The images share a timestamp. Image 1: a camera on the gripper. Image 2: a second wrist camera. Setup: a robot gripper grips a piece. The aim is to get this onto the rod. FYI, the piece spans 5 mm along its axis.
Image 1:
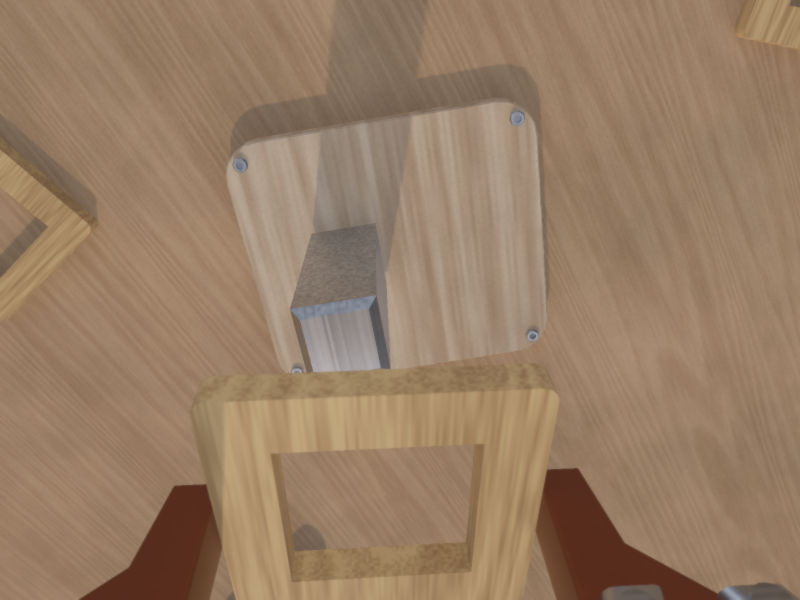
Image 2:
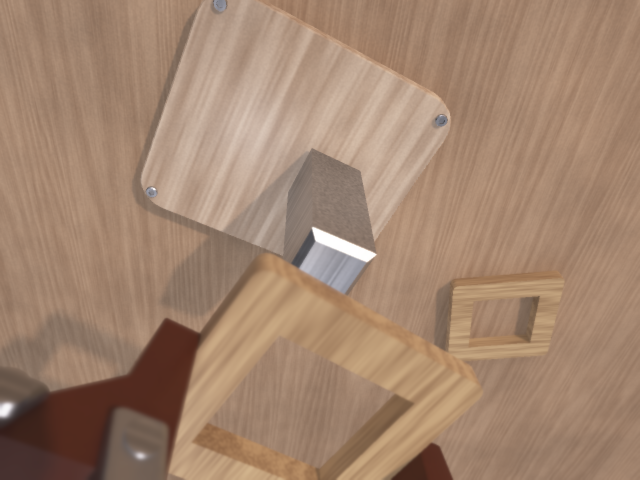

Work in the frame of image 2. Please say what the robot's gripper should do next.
Swing the piece's back end 3° to the left and 6° away from the viewer, pivoting on its leading end. Twist it 9° anticlockwise, as seen from its back end. Move the piece 6 mm to the right and 5 mm away from the viewer. Then slide it straight on.
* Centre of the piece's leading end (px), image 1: (379,488)
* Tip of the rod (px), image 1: (341,344)
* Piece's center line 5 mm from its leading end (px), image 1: (380,516)
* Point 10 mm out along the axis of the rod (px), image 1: (338,369)
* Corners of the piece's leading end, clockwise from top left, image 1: (196,375), (549,361), (514,572), (246,587)
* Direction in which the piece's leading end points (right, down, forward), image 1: [-0.06, -0.53, 0.85]
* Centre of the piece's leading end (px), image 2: (301,399)
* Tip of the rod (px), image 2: (328,271)
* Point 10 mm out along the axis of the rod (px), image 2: (329,296)
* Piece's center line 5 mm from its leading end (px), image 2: (302,421)
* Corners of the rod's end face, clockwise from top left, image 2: (316,240), (367,261), (339,300), (290,281)
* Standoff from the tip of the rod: 44 mm
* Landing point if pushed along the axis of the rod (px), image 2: (303,258)
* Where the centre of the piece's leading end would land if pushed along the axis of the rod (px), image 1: (377,343)

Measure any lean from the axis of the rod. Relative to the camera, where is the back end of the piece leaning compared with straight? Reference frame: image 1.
Away from the camera
